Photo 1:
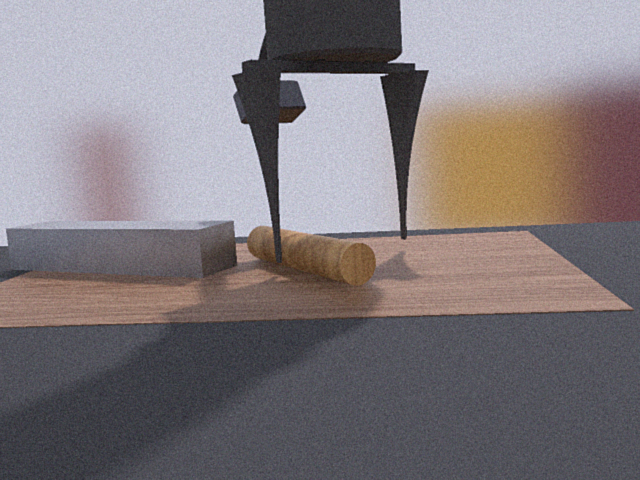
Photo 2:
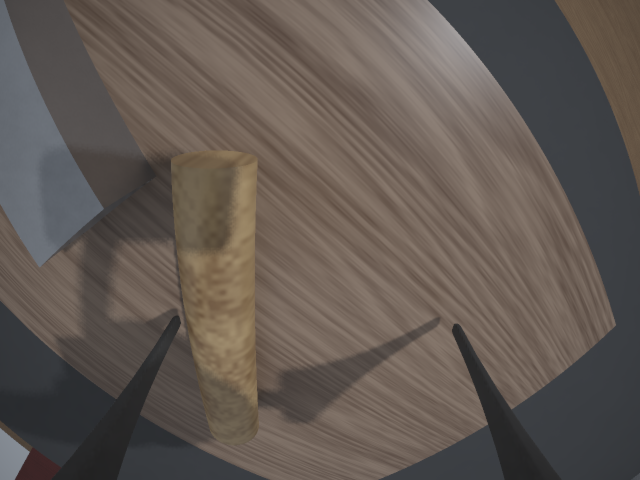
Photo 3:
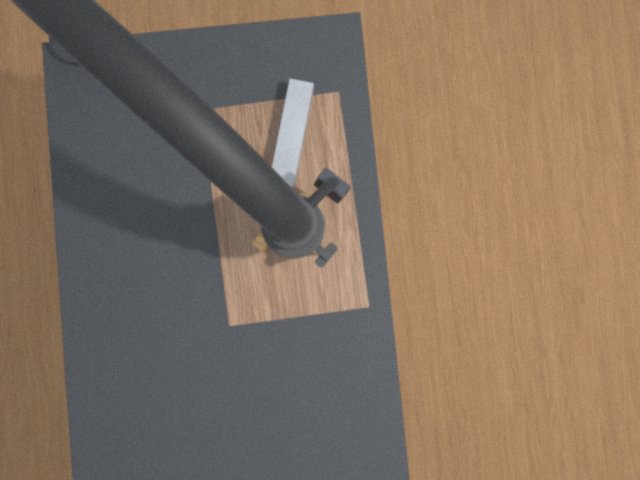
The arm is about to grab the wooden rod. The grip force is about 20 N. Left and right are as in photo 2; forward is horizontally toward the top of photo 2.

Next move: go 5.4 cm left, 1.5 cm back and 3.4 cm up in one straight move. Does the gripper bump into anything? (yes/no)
no
